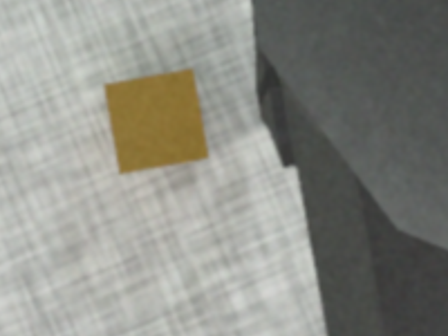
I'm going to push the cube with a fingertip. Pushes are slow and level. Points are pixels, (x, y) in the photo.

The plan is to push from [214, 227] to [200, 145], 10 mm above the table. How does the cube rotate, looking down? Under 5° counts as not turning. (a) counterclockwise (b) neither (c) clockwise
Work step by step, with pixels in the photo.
In the photo, it goes mostly up.
The center of mass is at [154, 123].
The push's line passes right of the center of mass.
Pushing up, right of the center of mass, turns it counterclockwise.
Answer: a
